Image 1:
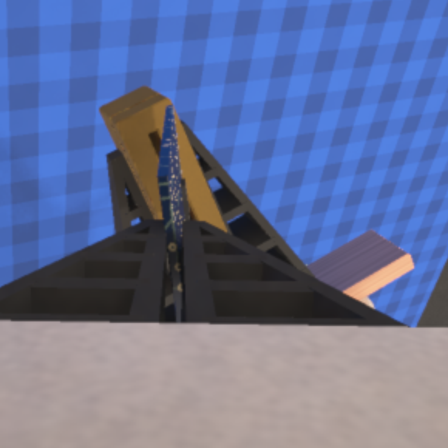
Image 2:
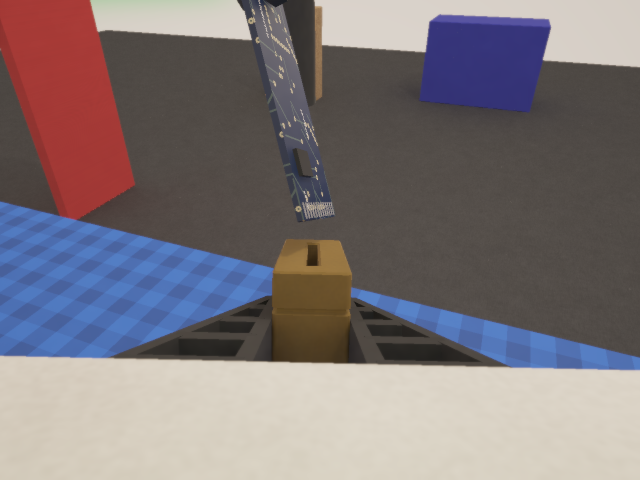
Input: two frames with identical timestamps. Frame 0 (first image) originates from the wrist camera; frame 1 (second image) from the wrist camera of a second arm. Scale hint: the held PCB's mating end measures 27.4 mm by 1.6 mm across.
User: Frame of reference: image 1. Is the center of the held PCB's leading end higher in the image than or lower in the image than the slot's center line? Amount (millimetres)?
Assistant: higher, 7 mm
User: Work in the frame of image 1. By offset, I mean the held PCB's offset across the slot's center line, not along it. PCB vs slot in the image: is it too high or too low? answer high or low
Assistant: high
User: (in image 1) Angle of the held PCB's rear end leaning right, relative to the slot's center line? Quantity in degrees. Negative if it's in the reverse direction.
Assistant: -17
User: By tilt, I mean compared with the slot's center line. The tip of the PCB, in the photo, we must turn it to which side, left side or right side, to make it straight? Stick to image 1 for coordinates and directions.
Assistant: left
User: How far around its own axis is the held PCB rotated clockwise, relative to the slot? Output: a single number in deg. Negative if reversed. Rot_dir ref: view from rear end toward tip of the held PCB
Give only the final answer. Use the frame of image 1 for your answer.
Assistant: 16
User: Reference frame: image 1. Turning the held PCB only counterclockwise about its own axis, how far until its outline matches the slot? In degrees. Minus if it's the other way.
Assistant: 16
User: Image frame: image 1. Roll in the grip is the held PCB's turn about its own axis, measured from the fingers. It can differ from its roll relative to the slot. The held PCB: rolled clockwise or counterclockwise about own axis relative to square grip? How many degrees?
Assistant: counterclockwise, 8°
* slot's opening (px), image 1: [174, 181]
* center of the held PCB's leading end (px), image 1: [176, 161]
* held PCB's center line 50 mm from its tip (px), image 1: [175, 231]
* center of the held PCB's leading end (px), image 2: [318, 218]
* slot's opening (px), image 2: [312, 252]
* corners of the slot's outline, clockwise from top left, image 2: [308, 242], [317, 243], [318, 265], [306, 265]
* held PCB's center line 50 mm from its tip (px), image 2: [268, 17]
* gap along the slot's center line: 7 mm
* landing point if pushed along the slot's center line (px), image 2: [318, 247]
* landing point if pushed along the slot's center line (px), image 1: [168, 154]
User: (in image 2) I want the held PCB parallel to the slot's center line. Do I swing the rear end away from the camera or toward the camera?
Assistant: toward
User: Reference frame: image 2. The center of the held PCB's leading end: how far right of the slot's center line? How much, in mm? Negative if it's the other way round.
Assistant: 1
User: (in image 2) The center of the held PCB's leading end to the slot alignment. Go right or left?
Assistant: left
